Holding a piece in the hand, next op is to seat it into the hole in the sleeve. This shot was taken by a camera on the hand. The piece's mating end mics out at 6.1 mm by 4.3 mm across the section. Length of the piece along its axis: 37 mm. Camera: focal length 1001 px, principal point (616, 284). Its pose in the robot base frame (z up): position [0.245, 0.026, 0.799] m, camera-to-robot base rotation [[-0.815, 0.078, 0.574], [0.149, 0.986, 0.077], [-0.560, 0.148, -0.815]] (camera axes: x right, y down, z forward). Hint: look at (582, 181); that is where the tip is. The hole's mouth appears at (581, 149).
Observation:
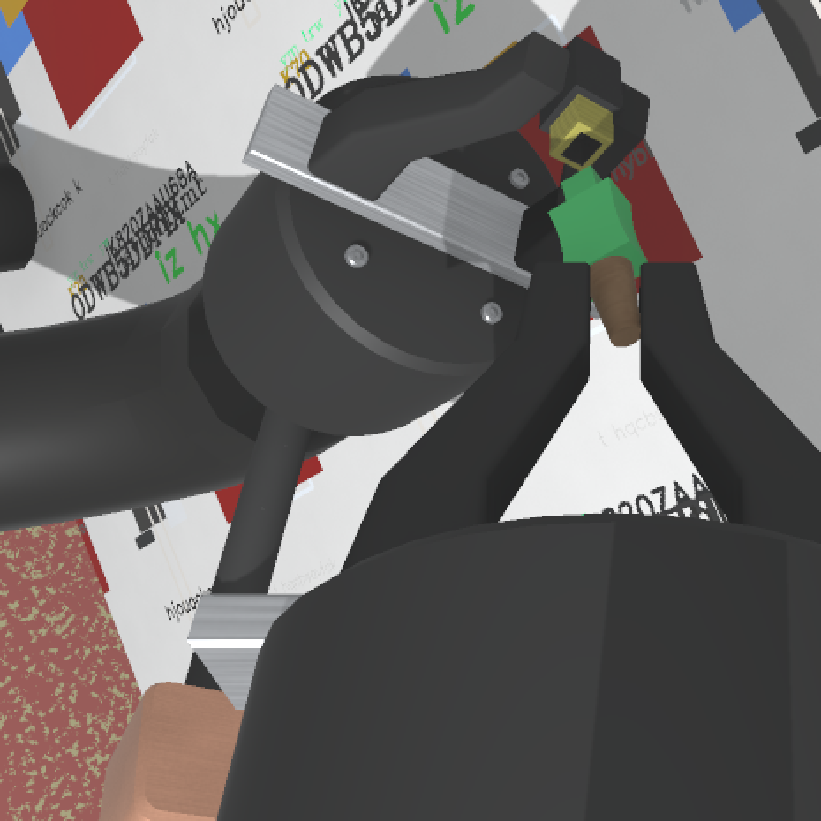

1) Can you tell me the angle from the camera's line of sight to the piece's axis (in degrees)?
40.0 degrees
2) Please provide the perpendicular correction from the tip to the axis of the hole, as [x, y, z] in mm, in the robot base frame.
[0.0, 0.0, 0.0]
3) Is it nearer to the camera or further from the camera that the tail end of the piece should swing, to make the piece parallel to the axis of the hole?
Further
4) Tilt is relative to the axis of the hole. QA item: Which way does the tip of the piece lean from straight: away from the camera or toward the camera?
The tip leans 2.9° away from the camera.
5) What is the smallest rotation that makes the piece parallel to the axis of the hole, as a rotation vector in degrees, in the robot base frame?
[2, 7, -7]
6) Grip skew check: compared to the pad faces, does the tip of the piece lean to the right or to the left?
Left
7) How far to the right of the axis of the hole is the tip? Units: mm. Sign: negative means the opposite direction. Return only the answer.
0
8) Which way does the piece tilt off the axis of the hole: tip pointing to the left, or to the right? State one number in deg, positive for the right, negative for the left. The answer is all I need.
-9.7
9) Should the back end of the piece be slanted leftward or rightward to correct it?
It should be slanted leftward.
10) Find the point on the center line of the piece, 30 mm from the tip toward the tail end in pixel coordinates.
(616, 301)
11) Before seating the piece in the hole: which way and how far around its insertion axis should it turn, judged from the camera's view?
counterclockwise 24.8°
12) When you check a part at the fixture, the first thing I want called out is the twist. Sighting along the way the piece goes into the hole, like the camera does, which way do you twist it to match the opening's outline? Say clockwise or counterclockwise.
counterclockwise
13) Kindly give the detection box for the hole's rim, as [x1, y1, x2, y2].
[560, 132, 602, 166]
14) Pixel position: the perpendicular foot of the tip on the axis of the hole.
(582, 180)
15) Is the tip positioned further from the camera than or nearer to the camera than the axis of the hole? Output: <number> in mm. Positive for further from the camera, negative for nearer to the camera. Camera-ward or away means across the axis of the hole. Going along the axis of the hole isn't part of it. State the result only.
0
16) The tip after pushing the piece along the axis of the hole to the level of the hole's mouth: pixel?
(581, 149)
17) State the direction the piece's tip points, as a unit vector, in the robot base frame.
[0.51, -0.66, -0.55]
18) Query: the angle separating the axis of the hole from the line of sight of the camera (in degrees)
40.2 degrees
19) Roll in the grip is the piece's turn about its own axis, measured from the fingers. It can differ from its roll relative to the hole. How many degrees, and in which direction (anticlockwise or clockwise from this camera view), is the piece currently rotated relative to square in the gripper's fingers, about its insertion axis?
29.6°, anticlockwise
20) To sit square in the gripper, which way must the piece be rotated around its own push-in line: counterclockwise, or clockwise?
It must be rotated clockwise, by 29.6 degrees.
